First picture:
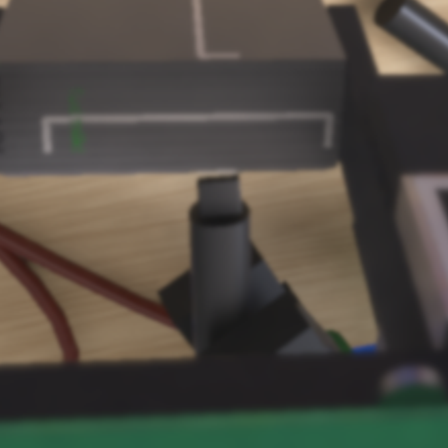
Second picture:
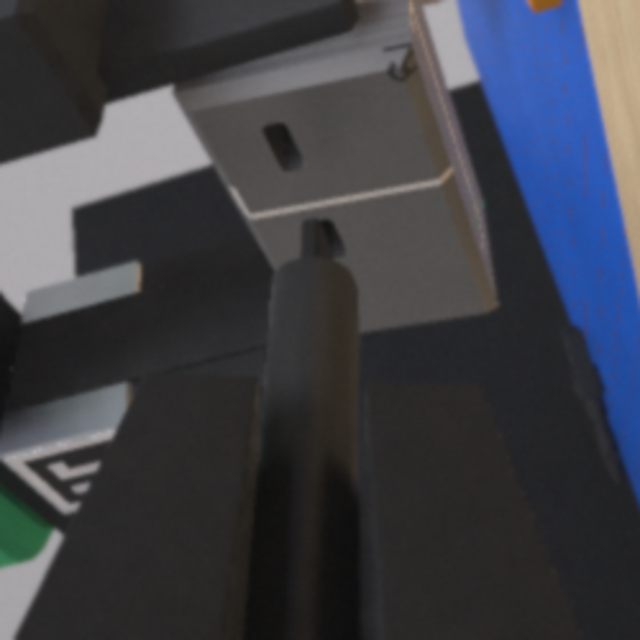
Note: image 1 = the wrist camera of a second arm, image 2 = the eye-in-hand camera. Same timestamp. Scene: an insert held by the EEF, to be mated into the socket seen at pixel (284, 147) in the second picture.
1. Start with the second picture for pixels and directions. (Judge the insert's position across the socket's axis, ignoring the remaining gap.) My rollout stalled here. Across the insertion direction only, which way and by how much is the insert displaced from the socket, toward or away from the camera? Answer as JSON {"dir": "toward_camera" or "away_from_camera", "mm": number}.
{"dir": "away_from_camera", "mm": 4.9}
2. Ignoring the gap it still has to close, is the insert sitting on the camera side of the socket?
No
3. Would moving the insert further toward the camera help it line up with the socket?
Yes
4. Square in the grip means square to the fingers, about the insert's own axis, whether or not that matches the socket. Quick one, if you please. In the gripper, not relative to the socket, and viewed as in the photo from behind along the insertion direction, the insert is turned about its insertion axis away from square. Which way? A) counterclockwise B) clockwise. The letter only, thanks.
A
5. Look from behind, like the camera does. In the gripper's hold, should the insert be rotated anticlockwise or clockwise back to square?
It should be rotated clockwise by 16 degrees.
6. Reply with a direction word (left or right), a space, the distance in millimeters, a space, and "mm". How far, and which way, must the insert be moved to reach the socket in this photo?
left 3.4 mm
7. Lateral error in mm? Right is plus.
3.4 mm
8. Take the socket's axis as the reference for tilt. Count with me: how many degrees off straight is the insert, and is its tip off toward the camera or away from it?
2 degrees, away from the camera.
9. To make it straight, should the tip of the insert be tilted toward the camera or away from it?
The tip should be tilted 2° toward the camera.
